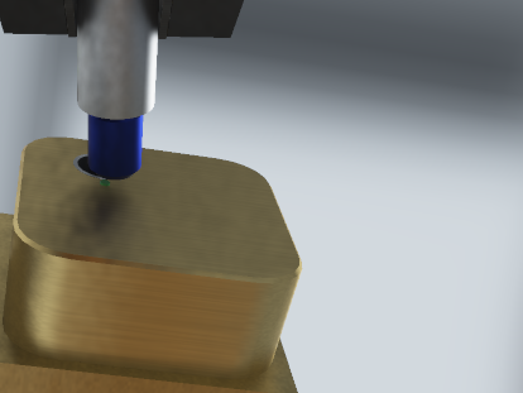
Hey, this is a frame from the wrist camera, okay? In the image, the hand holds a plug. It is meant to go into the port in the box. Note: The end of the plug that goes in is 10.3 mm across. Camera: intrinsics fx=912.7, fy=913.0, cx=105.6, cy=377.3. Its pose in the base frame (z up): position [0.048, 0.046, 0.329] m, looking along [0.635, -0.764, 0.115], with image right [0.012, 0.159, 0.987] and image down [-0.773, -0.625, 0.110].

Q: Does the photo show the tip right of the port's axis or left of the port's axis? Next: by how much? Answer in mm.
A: 2.2 mm right
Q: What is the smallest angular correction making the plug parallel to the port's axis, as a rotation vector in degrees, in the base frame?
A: [8, -2, -5]
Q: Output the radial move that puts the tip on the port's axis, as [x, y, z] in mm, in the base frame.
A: [6.5, -1.7, -1.6]
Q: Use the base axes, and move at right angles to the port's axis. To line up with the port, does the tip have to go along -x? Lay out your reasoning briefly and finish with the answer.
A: Move right ≈ -2.2 mm, along [-0.10, 0.02, 1.00]
Move farther from the camera ≈ 6.6 mm, along [0.96, -0.25, 0.10]
x: -2.2 × -0.1 + 6.6 × 0.96 = 6.6 mm
So: no
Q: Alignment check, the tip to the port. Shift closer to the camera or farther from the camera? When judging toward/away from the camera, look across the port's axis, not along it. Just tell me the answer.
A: farther
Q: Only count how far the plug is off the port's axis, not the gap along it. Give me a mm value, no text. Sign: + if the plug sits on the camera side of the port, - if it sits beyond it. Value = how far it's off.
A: 6.6
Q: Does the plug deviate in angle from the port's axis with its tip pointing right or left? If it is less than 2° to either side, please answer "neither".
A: right
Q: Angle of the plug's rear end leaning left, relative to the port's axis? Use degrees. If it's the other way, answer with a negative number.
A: 8
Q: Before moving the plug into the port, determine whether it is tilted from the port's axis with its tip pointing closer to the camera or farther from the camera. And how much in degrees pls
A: 6° farther
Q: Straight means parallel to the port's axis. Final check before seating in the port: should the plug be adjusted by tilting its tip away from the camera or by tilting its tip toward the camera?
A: It should be adjusted by tilting its tip 6° toward the camera.
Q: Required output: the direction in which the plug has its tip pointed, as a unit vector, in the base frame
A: [-0.17, -0.98, 0.15]
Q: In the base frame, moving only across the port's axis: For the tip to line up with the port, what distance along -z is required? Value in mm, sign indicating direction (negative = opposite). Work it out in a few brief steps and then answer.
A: Move right ≈ -2.2 mm, along [-0.10, 0.02, 1.00]
Move farther from the camera ≈ 6.6 mm, along [0.96, -0.25, 0.10]
z: -2.2 × 1.0 + 6.6 × 0.1 = -1.5 mm
So: 1.5
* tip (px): (114, 171)
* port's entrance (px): (103, 166)
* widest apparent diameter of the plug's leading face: 37 px
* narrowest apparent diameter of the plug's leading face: 18 px
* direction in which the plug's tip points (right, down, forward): [-0.01, 0.75, 0.66]
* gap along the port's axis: 2.2 mm
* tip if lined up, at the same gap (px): (105, 156)
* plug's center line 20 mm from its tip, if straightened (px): (132, 68)
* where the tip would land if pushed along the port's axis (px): (112, 181)
